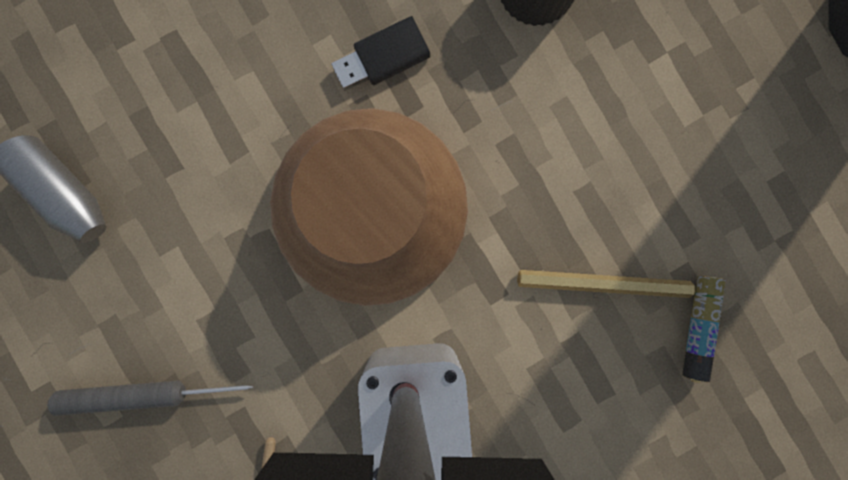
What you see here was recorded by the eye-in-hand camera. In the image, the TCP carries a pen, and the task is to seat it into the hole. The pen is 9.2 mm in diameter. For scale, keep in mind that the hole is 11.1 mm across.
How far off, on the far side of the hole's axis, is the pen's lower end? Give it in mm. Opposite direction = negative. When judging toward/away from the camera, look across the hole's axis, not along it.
-1
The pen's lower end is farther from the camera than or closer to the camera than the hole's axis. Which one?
closer
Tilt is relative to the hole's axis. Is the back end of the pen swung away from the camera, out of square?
No
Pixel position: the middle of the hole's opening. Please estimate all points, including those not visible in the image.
(404, 397)
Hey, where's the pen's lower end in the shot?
(405, 395)
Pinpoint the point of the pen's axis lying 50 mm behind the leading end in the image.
(406, 421)
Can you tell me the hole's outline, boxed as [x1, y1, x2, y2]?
[388, 382, 419, 412]
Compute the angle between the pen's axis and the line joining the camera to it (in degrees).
7 deg
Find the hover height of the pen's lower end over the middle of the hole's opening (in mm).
1 mm
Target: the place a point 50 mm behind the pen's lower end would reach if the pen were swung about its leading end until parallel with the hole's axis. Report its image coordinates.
(403, 453)
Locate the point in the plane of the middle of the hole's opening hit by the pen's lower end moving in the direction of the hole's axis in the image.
(406, 395)
